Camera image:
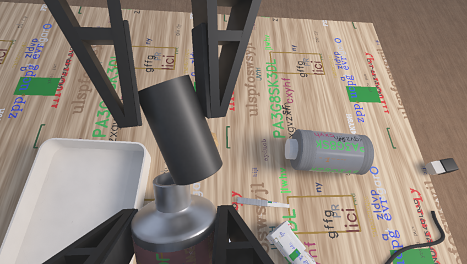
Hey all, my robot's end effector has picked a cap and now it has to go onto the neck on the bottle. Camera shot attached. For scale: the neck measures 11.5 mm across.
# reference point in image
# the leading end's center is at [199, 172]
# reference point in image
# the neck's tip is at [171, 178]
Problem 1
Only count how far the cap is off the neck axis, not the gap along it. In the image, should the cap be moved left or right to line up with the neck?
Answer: Left

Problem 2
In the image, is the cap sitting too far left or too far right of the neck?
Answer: Right

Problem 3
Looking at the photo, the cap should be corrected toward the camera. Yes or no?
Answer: No

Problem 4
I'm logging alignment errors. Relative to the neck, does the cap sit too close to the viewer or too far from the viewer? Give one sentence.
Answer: It sits too close to the viewer.

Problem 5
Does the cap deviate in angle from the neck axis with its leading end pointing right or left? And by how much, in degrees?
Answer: Right, 16°

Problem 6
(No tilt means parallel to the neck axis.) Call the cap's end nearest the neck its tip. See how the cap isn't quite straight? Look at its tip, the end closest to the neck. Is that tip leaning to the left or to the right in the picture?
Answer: Right

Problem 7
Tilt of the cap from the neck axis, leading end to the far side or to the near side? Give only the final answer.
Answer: Near side

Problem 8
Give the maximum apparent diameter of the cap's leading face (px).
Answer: 52 px

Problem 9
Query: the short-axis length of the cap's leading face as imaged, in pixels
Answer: 16 px

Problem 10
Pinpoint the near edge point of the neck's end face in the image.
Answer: [170, 186]

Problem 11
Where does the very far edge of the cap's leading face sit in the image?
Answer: [197, 165]

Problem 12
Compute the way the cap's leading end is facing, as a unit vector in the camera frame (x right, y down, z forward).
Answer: [0.33, 0.92, 0.23]

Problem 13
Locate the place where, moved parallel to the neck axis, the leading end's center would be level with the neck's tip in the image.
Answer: [199, 181]

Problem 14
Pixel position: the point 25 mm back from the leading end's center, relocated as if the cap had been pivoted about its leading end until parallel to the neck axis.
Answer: [192, 91]
